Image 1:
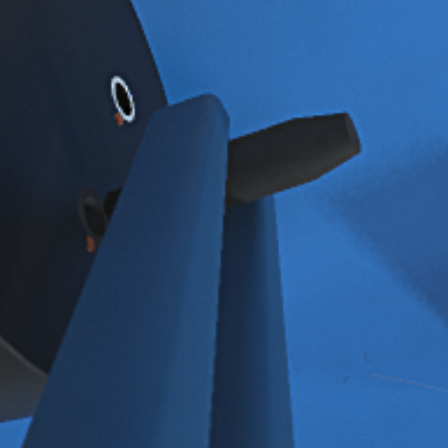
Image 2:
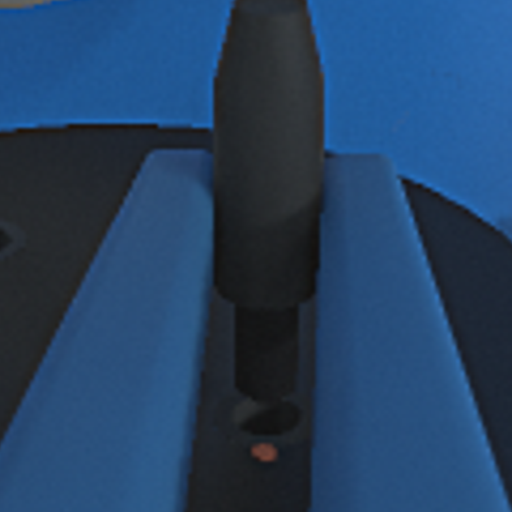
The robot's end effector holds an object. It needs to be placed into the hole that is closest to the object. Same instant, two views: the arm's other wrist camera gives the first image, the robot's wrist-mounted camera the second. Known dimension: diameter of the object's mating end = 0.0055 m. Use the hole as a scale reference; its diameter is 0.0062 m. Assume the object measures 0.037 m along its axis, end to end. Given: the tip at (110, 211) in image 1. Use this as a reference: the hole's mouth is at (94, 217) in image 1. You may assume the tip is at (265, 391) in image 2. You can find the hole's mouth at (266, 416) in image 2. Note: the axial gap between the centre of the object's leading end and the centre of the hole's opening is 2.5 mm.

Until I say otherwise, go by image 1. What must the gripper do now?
It's lined up and straight, so slide it straight in.
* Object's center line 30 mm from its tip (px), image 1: (306, 148)
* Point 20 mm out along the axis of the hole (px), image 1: (222, 178)
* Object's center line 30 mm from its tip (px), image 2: (269, 78)
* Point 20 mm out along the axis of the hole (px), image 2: (268, 216)
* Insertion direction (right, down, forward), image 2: [-0.03, 0.84, 0.54]
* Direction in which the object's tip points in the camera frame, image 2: [-0.03, 0.84, 0.54]
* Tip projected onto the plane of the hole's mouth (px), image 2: (265, 414)
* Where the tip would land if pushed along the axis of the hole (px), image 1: (94, 215)
